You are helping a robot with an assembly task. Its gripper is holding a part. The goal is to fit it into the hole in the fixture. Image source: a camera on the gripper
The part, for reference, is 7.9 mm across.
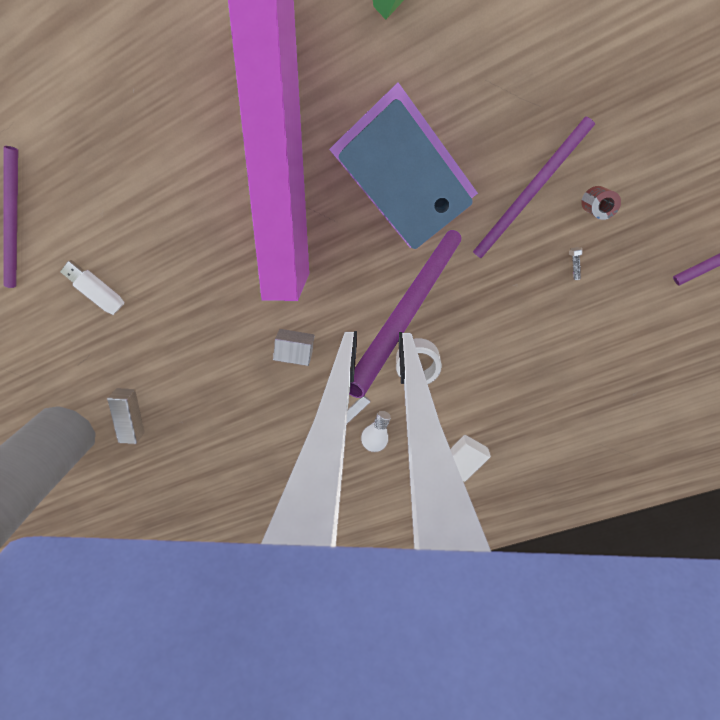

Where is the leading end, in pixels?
(453, 237)

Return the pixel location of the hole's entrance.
(441, 205)

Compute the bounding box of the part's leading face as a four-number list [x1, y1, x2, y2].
[445, 229, 461, 245]

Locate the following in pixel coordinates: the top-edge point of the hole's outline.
(442, 197)

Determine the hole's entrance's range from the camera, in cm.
28.9 cm

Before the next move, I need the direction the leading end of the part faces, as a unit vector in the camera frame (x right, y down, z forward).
[0.44, -0.65, 0.62]

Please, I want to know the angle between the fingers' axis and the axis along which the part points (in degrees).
27 degrees

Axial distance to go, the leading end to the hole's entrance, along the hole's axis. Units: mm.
Hard to tell from nearly end-on: about 47 to 77 mm. A look from the side would help.

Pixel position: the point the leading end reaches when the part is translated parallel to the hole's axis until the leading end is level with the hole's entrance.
(440, 210)

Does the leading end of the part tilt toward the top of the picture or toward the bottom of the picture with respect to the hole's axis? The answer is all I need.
Up

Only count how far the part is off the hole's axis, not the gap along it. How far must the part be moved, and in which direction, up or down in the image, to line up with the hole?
2.7 mm up

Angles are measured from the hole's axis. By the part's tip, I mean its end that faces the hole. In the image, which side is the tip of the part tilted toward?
Right
